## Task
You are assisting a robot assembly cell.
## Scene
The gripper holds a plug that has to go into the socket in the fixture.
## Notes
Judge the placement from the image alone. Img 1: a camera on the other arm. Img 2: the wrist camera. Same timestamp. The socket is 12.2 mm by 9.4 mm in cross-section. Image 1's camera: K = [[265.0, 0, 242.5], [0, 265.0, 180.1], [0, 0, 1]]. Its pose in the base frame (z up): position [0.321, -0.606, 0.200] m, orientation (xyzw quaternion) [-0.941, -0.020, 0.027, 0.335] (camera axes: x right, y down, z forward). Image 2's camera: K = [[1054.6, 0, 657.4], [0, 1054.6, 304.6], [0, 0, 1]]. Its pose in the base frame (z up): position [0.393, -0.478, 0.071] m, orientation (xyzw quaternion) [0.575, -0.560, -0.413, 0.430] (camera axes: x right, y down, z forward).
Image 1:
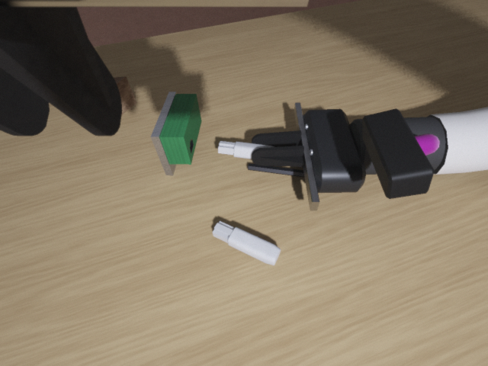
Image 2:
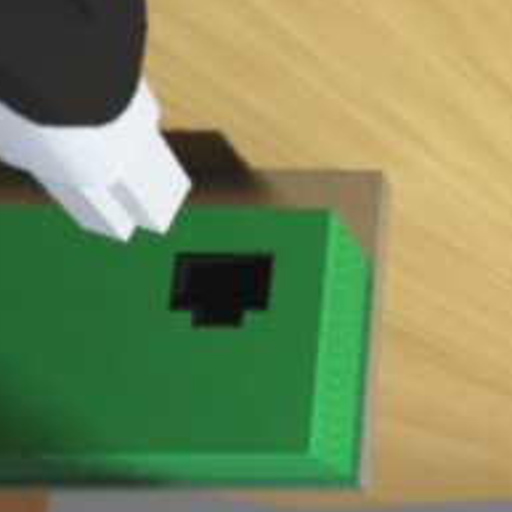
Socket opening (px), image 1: (191, 146)
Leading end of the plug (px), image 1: (219, 147)
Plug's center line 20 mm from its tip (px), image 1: (239, 149)
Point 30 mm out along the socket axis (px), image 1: (222, 146)
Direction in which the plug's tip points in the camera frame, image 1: [-0.99, -0.13, 0.08]
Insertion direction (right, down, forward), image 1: [-1.00, -0.02, 0.06]
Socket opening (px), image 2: (222, 281)
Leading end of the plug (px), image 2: (128, 193)
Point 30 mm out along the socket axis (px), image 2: (121, 196)
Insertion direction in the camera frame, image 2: [-0.03, 0.29, 0.96]
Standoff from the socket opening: 26.6 mm
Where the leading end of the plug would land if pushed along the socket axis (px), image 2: (216, 269)
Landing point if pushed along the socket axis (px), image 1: (192, 146)
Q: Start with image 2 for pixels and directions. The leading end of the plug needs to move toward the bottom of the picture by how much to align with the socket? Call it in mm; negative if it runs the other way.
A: 1.8
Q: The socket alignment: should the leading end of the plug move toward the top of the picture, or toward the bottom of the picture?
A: Down
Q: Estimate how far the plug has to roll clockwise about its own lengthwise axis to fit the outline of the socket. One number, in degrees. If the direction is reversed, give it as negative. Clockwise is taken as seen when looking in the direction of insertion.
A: -17
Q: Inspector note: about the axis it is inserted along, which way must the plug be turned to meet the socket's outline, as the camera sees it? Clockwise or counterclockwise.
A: counterclockwise
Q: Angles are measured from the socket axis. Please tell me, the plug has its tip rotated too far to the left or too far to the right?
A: Too far to the left.
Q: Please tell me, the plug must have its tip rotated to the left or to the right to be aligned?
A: To the right.
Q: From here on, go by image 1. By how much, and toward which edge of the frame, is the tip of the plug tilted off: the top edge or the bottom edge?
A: 6° toward the top edge
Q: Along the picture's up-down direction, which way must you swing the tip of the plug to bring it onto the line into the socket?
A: Downward
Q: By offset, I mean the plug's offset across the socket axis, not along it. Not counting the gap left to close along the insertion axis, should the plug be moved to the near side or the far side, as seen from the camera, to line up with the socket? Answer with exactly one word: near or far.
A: near
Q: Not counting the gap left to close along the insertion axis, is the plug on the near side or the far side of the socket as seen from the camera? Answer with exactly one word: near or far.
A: far
